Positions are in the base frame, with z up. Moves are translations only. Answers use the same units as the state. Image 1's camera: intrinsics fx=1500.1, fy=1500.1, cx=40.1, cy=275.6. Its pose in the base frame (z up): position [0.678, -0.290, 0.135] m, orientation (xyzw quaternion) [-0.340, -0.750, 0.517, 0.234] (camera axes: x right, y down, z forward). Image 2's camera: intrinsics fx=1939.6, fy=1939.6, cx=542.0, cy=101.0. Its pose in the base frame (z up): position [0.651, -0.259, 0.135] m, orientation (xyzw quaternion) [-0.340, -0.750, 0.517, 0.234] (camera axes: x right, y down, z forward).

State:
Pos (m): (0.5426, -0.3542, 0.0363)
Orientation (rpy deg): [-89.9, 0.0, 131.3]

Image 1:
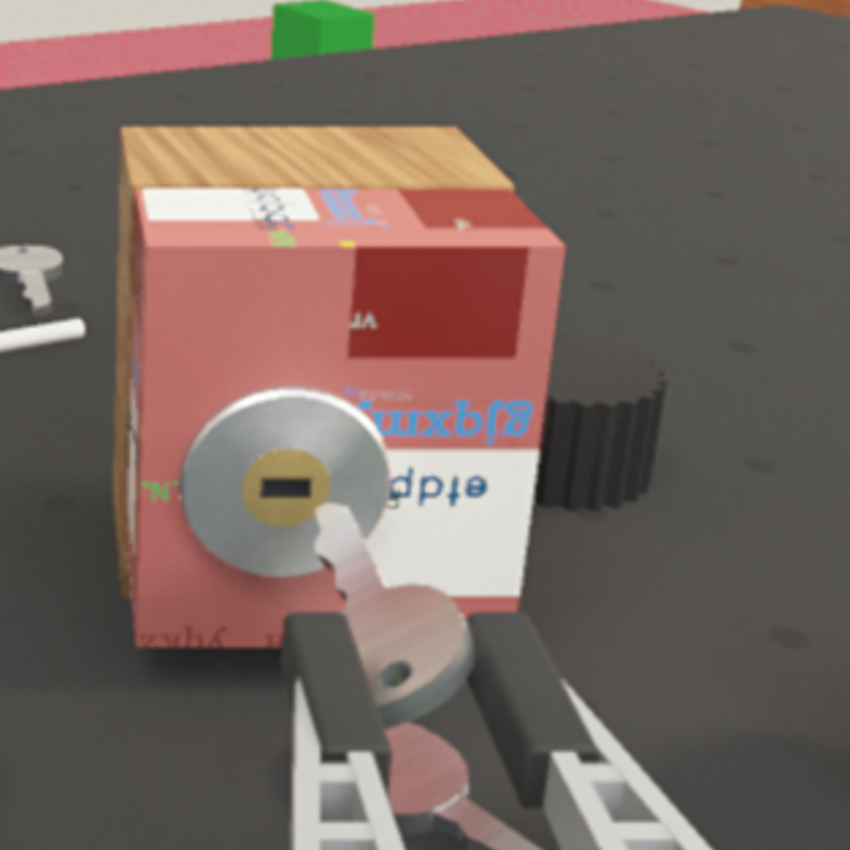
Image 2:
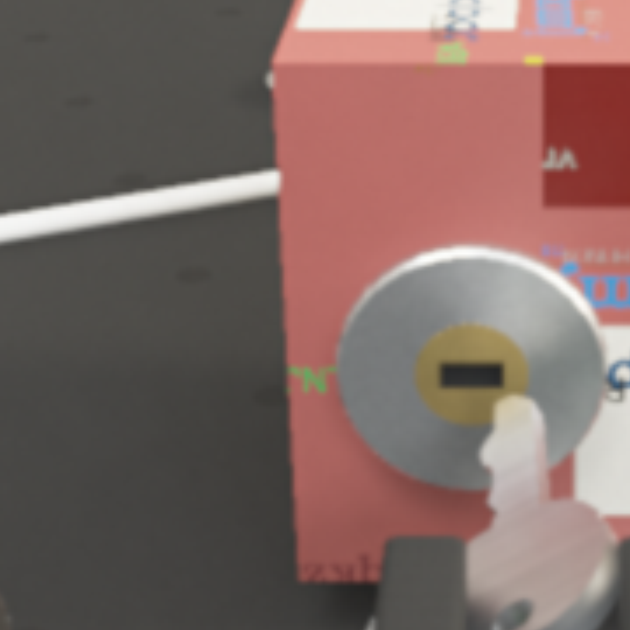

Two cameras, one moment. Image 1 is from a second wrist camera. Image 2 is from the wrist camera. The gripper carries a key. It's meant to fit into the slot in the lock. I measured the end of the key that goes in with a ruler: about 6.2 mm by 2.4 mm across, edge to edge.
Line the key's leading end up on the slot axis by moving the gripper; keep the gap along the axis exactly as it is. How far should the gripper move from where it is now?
(0.0027, -0.0031, 0.0001)
